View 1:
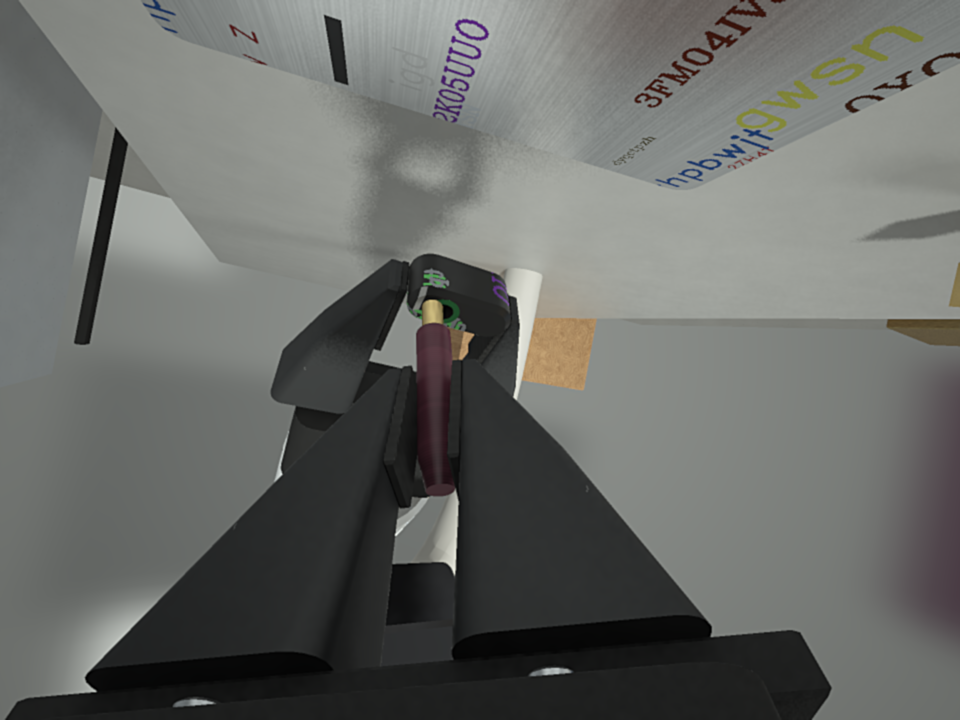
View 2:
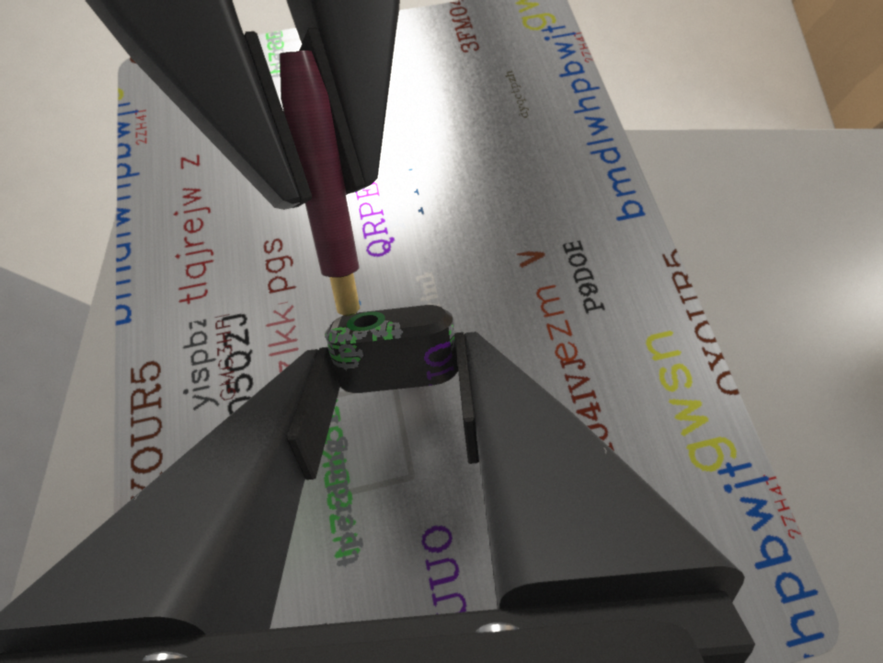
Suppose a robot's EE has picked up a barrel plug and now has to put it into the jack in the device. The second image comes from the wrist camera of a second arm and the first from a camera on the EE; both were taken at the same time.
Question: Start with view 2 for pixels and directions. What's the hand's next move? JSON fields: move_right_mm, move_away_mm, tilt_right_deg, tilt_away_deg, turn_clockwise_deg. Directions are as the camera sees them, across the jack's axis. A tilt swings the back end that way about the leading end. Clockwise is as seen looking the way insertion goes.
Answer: {"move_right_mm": 3.3, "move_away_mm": -3.5, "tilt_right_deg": -2, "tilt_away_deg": -1, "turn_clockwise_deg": 0}

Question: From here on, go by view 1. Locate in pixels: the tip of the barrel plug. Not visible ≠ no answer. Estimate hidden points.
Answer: [432, 305]

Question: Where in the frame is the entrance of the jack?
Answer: [443, 311]

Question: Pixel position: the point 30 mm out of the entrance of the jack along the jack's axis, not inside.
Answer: [443, 400]

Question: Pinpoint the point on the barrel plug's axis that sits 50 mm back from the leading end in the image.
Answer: [439, 476]

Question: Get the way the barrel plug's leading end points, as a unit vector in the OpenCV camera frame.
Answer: [-0.10, -0.75, 0.65]

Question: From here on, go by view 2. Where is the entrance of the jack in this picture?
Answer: [365, 321]

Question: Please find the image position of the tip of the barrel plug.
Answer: [349, 312]

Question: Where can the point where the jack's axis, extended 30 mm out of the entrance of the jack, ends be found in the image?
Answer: [335, 192]

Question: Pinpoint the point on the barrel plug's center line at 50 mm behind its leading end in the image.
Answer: [299, 70]

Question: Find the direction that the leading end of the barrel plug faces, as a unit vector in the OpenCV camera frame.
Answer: [0.07, 0.87, 0.49]

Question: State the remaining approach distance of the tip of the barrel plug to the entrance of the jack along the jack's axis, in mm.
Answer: 1.5 mm

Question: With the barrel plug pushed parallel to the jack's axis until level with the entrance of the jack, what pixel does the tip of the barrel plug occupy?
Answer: [350, 317]

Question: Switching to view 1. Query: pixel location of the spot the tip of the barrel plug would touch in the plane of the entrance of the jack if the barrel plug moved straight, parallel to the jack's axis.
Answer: [432, 301]

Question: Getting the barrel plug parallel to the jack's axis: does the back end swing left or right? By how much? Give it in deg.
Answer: left, 2°
